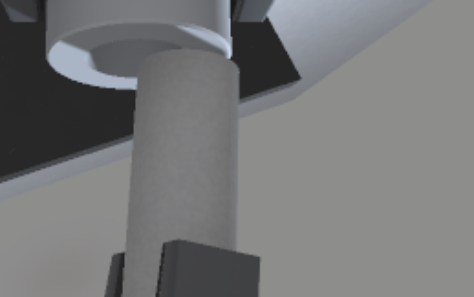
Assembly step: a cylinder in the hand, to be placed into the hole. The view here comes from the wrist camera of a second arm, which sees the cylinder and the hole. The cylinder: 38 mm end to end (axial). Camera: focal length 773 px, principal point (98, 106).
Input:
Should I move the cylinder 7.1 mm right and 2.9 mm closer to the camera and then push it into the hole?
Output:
Not yet. That move goes the wrong way. Swing the cylinder's back end 4 degrees right and 5 degrees farther from the camera, pivoting on its tip. Shift the cylinder 7.1 mm left and 2.9 mm closer to the camera. Then slide it straight in.
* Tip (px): (188, 72)
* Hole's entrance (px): (137, 59)
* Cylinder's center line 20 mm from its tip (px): (182, 208)
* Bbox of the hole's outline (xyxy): [85, 39, 191, 77]
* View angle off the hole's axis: 69 degrees
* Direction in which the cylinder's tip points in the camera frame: [0.08, -0.92, 0.38]
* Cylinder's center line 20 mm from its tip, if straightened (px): (192, 211)
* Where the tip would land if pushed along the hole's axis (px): (187, 65)
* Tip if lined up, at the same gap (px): (138, 66)
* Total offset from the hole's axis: 7.6 mm
